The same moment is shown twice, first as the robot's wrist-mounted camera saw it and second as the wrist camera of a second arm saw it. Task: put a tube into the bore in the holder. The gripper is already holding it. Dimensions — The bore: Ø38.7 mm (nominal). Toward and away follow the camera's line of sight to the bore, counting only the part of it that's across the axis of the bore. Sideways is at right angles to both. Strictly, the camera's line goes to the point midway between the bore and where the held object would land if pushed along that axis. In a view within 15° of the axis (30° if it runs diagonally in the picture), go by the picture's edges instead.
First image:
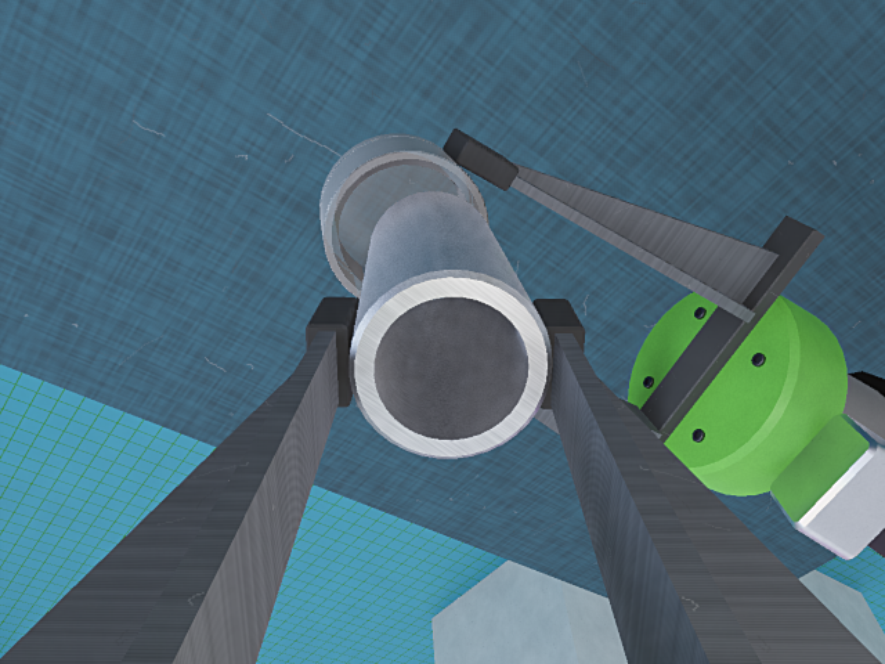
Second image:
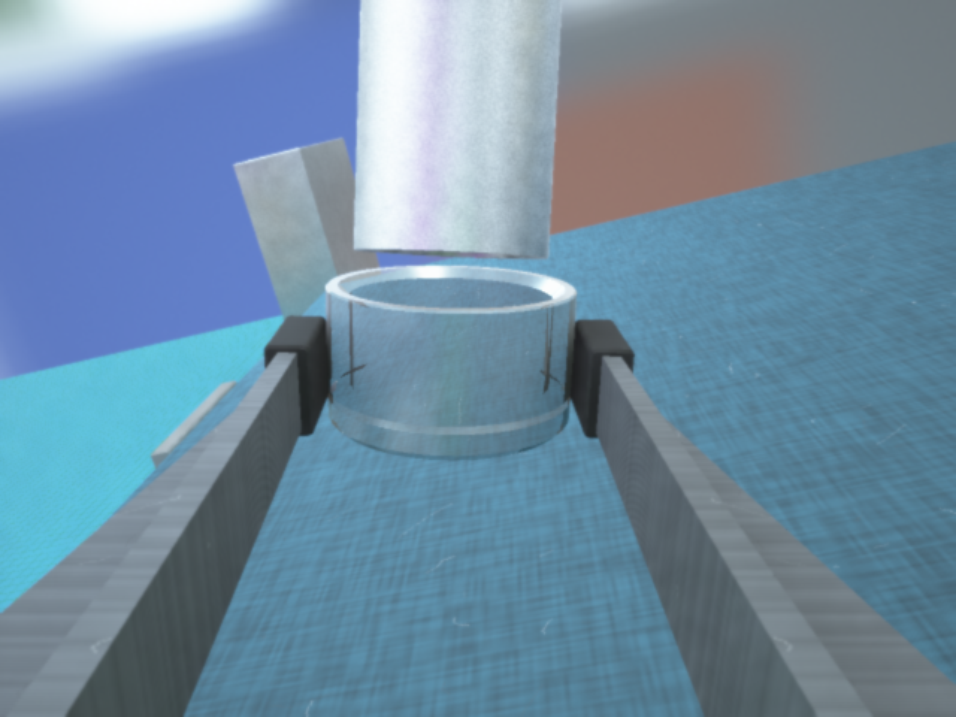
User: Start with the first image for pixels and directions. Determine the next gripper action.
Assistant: Tilt the tube's tail end 5° to the right and 9° away from the viewer, pivoting on its leading end. Shift the tube 3.6 mm to the left and 5.7 mm toward the viewer. Then slide it straight in.
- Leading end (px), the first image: [432, 254]
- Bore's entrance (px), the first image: [408, 235]
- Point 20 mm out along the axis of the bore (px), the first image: [419, 259]
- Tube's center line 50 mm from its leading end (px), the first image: [441, 309]
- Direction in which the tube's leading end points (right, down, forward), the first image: [-0.05, -0.34, 0.94]
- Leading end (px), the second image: [451, 254]
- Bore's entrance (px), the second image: [451, 284]
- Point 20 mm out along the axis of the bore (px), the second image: [454, 176]
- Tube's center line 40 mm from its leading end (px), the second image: [460, 22]
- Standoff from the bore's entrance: 6.7 mm
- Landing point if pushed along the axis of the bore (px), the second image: [450, 291]
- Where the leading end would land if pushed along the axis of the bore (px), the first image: [427, 246]
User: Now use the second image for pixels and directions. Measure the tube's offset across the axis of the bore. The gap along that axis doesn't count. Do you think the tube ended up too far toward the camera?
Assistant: Yes
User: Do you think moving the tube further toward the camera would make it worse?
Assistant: Yes
